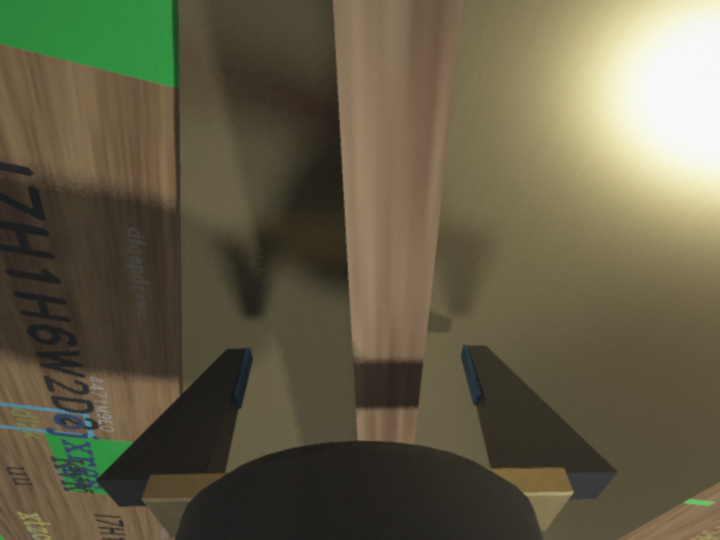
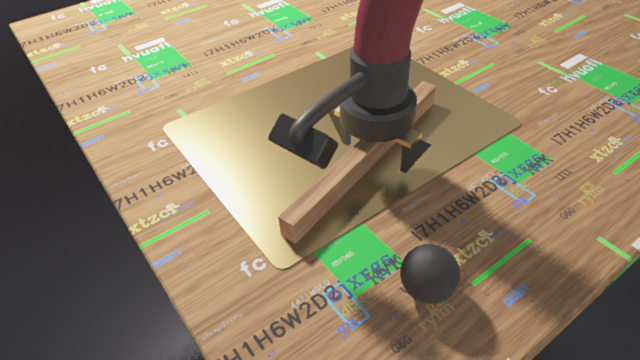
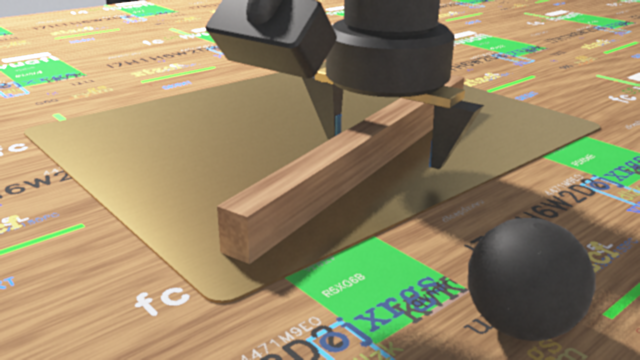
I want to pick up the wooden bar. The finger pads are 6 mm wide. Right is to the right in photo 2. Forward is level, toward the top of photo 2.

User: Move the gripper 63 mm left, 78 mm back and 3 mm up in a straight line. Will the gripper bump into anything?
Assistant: No
